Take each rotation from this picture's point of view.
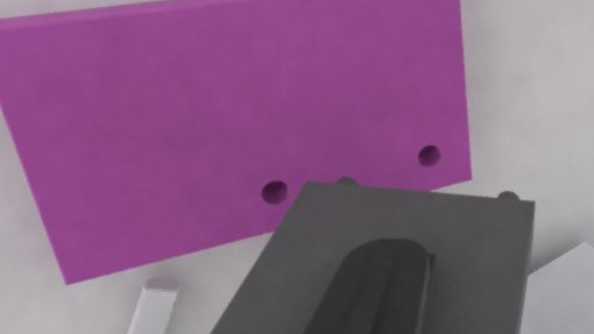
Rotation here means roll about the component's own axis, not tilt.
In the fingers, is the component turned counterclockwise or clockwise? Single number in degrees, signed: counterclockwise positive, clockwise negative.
-5
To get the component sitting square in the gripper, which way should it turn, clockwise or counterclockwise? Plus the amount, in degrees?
5° counterclockwise
